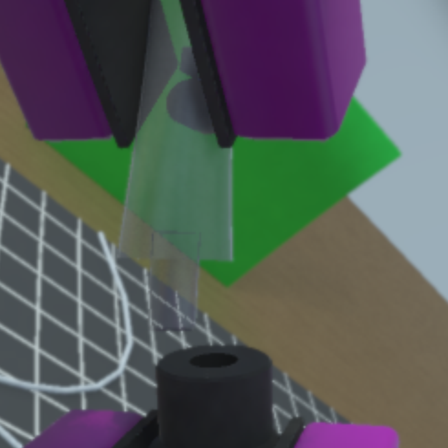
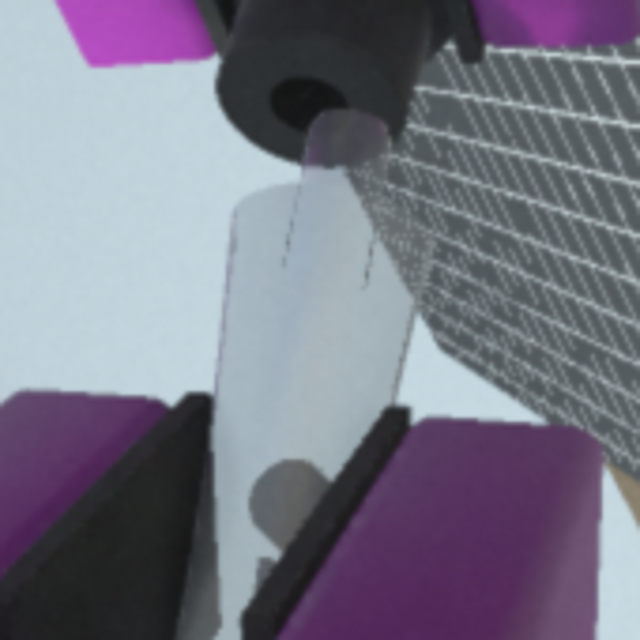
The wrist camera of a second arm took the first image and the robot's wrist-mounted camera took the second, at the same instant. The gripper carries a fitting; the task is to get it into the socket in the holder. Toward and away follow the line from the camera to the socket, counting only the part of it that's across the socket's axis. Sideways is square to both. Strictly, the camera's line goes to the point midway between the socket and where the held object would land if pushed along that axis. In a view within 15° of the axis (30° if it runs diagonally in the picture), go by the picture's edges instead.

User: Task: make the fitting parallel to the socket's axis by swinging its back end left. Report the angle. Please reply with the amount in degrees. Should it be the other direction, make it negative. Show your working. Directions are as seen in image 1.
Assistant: Leading end at (171, 329)
30 mm back along its center line: (191, 67)
If it were straight, that would be at (173, 61)
The difference has a component of 17.7 px right
At about 8.98 px/mm, that's 17.7 / 8.98 = 2.0 mm
Its back end leans asin(2.0 / 30) = 4° that way, so its leading end points left
Answer: 4

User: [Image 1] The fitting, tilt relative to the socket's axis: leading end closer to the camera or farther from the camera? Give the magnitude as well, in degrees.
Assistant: 11° closer

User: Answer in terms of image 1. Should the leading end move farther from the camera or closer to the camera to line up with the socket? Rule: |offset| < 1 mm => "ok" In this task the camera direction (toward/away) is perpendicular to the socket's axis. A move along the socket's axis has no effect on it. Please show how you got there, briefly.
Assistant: Image 1: leading end at (171, 329), socket at (213, 360)
Image 2: leading end at (351, 128), socket at (309, 105)
Let g be the gap along the axis, d the offset away from image 1's camera, and s the offset to the right in image 1
s ≈ -4.8 mm
In image 1 it looks 3.7 mm out along the axis: 0.96 g + 0.3 d + 0.01 s = 3.7
In image 2 it looks 3.2 mm across the axis (right is positive): 0.71 d - 0.71 s = 3.2
Solving: g = 4.0 mm, d = -0.3 mm
Answer: ok
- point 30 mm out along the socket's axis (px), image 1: (215, 97)
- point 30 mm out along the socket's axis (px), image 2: (204, 474)
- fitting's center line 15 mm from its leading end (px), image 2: (315, 332)
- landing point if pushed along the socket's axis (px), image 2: (364, 85)
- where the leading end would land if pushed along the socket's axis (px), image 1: (173, 363)
